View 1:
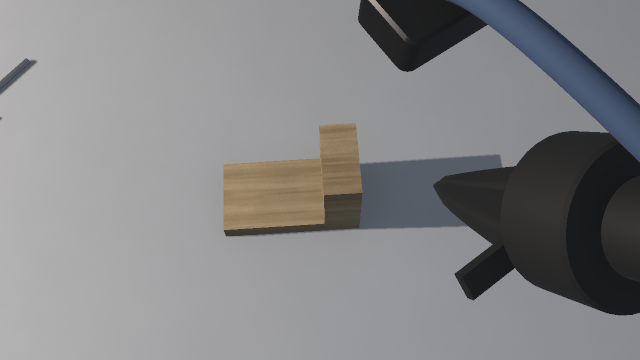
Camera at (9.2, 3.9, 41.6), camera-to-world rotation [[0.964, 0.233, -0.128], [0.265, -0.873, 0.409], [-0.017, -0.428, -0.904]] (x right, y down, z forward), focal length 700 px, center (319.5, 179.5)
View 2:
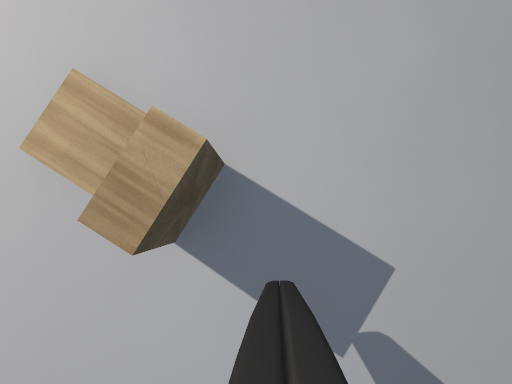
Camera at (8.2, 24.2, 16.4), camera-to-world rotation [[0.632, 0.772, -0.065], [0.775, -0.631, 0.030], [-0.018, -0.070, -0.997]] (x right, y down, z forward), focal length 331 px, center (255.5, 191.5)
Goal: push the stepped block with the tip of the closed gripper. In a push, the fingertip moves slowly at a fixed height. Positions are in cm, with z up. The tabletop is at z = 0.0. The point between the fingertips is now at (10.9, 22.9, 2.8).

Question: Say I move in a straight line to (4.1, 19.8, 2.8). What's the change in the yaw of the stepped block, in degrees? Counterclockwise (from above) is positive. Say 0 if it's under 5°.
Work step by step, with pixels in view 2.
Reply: The push goes from (279, 286) to (116, 203).
In view 2, it goes mostly left.
The center of mass is at (141, 169). Projected to the push's height, it's at (133, 166).
The push's line passes below the center of mass.
Pushing left, below the center of mass, turns it clockwise.
Answer: -32
